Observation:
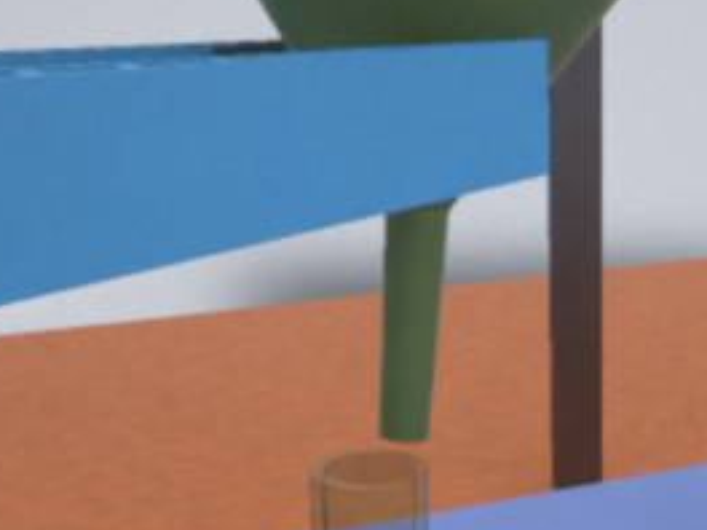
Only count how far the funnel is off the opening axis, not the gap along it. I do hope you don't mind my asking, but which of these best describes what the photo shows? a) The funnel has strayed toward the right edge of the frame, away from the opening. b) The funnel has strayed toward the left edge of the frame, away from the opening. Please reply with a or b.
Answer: a
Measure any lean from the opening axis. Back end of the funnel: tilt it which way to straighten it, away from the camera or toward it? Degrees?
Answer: Toward the camera, 6°
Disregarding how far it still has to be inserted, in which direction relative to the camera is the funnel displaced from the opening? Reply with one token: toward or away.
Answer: away
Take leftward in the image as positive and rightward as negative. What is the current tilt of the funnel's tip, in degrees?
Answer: 4°
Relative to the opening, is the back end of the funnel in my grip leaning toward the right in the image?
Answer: Yes
